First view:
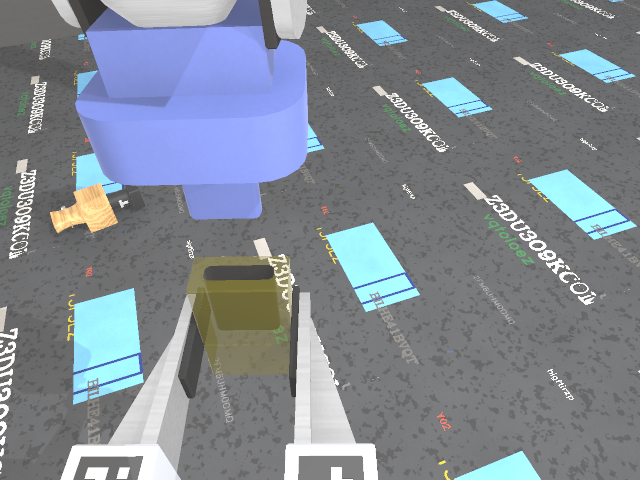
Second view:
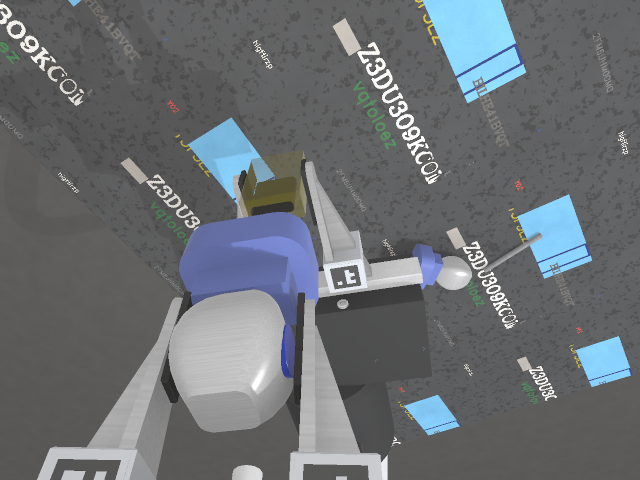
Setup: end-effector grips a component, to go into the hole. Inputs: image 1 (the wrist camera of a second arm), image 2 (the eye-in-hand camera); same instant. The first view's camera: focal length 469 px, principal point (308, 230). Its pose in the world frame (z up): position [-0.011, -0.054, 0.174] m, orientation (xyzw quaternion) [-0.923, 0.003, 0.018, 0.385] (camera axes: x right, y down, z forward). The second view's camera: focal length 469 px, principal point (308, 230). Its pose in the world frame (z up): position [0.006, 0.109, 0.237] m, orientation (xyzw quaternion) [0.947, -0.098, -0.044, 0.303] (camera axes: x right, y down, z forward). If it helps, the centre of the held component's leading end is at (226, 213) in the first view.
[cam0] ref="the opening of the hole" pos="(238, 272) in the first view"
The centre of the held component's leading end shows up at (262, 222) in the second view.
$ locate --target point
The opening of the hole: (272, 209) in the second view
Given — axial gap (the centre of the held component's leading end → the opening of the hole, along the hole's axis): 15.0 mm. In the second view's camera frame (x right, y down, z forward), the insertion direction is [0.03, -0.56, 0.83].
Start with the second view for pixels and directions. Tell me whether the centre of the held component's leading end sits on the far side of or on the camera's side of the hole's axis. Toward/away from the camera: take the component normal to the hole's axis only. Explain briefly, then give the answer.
The second view: tip at (262, 222), hole at (272, 209)
The first view: tip at (226, 213), hole at (238, 272)
Let g be the gap along the axis, d the offset away from the second view's camera, and s the offset to the right in the second view
s ≈ -2.7 mm
In the second view it looks 5.2 mm out along the axis: 0.53 g + 0.85 d + 0.01 s = 5.2
In the first view it looks 13.3 mm out along the axis: 0.68 g - 0.57 d - 0.46 s = 13.3
Solving: g = 15.0 mm, d = -3.2 mm
Answer: camera's side
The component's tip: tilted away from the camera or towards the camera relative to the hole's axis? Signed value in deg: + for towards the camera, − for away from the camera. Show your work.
If it were straight, the component would be seen about 34° from end-on
It's seen about 34° from end-on
Its back end leans 34 - 34 = 0°
Answer: 0
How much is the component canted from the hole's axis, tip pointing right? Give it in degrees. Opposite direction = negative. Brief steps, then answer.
Tip at (262, 222)
50 mm back along its center line: (240, 329)
If it were straight, that would be at (241, 328)
The difference has a component of 0.3 px left
At about 3.9 px/mm, that's 0.3 / 3.9 = 0.1 mm
Its back end leans asin(0.1 / 50) = 0° that way
Answer: 0
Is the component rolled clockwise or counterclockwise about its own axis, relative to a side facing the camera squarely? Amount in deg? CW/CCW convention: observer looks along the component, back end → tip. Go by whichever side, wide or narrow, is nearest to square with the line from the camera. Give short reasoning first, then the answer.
Across its tip, its midline runs from (241, 226) to (283, 219)
Square to the camera, that would run from (240, 218) to (283, 227)
So it's rolled about 25° counterclockwise
Answer: counterclockwise, 25°
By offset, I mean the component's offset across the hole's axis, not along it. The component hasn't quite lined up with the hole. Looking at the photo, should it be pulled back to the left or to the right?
It should be pulled back to the right.
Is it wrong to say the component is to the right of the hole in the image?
Yes
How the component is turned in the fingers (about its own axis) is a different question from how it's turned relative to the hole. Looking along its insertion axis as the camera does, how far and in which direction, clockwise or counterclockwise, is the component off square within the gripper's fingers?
It's 12° counterclockwise off square in the fingers.
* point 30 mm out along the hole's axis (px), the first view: (218, 169)
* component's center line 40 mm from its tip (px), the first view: (188, 29)
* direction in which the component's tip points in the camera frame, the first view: [0.04, 0.73, 0.69]
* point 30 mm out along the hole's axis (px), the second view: (263, 257)
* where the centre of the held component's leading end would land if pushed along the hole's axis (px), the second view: (266, 200)
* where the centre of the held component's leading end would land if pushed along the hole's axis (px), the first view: (236, 260)
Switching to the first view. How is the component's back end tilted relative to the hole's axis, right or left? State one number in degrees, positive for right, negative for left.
0
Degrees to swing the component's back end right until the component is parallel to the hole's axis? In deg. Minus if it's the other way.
0
